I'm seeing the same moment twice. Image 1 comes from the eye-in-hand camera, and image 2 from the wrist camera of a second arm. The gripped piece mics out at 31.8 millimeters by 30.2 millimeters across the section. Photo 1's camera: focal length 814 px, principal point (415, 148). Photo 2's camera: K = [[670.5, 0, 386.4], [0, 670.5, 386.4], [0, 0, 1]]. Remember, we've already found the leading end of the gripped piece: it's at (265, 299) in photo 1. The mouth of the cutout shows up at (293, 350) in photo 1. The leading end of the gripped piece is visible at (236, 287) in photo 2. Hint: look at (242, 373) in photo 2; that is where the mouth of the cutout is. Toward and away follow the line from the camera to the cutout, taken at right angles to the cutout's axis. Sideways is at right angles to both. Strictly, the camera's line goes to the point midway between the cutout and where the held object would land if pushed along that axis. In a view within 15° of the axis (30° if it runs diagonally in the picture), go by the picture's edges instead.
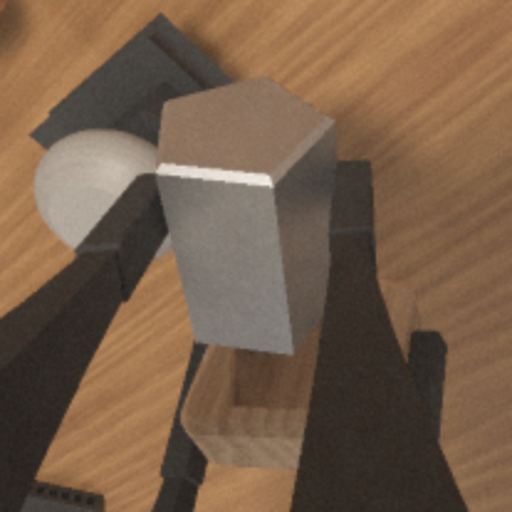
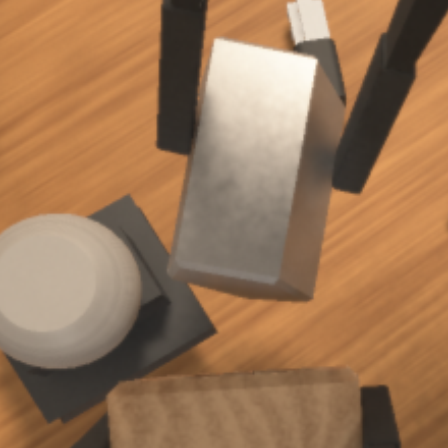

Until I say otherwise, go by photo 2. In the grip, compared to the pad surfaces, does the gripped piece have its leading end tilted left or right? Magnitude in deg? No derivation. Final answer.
left, 2°
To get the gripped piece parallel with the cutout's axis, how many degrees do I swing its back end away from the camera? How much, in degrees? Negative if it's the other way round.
-3
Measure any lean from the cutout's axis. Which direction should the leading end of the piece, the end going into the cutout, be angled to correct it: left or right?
right
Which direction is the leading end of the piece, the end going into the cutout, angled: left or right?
left
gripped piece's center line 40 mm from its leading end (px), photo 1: (242, 149)
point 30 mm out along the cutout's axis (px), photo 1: (245, 262)
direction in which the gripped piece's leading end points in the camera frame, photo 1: [-0.02, 0.78, 0.62]
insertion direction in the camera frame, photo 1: [0.22, 0.74, 0.64]
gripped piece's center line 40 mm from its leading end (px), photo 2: (268, 102)
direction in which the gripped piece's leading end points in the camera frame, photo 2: [-0.16, 0.99, -0.04]
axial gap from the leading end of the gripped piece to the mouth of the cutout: 18.1 mm
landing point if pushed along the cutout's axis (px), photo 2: (242, 373)
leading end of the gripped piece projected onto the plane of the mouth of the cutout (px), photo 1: (292, 350)
